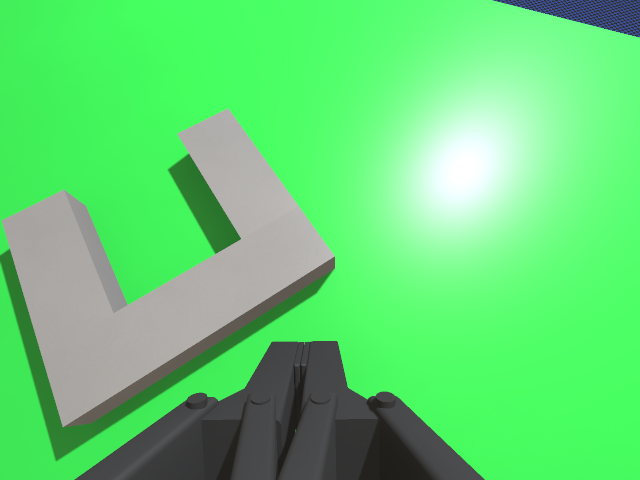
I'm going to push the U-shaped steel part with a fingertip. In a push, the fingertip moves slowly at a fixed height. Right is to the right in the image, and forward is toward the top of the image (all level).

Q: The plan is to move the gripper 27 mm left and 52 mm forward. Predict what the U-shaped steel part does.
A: It slides, and turns counterclockwise by about 25° (seen from above).

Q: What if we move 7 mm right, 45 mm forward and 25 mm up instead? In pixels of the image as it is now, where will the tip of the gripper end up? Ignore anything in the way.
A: (320, 225)
